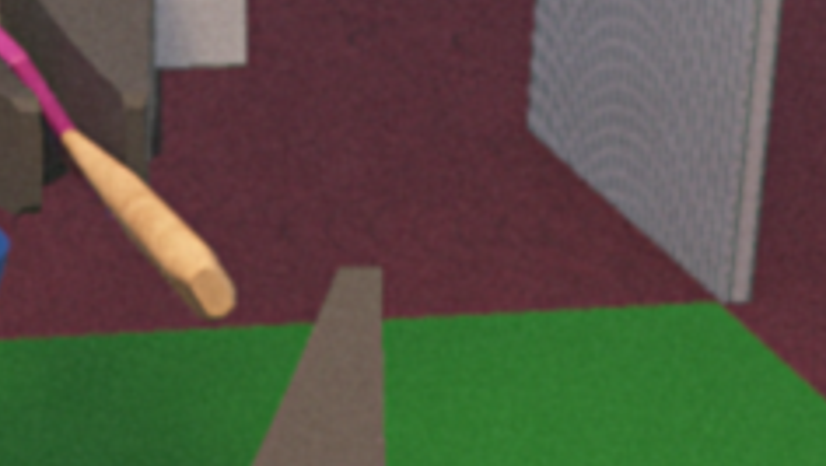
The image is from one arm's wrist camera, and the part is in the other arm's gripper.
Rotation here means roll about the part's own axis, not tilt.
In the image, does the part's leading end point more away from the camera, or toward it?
Toward

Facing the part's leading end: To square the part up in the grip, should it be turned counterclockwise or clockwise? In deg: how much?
Clockwise, 31°

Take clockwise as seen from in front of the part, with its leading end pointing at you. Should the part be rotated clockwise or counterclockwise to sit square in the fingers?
Clockwise
